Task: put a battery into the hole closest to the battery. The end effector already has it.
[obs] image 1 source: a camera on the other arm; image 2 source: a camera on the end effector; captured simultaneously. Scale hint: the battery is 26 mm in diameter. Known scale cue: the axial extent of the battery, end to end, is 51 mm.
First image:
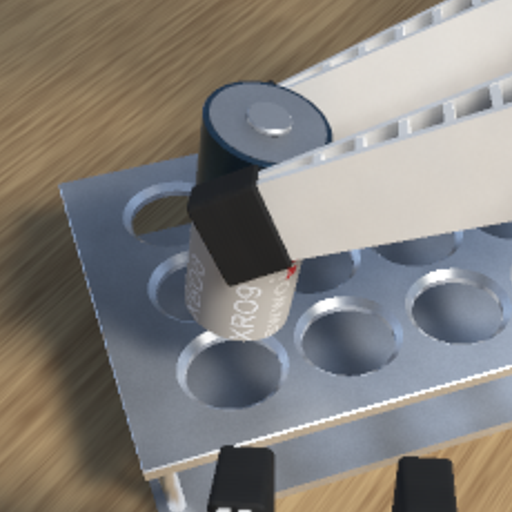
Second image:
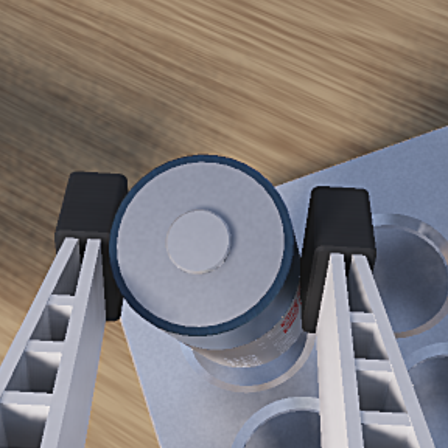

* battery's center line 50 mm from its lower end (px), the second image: (199, 242)
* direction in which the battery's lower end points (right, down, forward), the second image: [0.13, 0.21, 0.97]
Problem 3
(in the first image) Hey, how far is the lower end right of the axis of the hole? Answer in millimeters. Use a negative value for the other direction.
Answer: 3.8
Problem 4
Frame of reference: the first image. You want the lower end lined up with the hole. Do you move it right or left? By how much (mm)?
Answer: left, 3.8 mm
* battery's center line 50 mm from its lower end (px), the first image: (269, 122)
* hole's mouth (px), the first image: (232, 366)
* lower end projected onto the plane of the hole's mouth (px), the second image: (251, 340)
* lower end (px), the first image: (237, 301)
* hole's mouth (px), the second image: (247, 325)
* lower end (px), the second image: (242, 300)
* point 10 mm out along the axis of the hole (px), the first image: (228, 340)
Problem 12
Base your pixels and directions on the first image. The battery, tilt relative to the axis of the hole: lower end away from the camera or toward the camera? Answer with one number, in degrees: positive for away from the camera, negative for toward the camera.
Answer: 4
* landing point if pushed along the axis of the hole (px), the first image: (246, 363)
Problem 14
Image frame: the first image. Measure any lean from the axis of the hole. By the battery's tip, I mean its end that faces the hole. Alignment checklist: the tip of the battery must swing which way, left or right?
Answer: right
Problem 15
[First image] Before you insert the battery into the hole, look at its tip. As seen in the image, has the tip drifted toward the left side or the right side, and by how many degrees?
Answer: The left side, 13 degrees
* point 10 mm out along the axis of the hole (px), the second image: (243, 308)
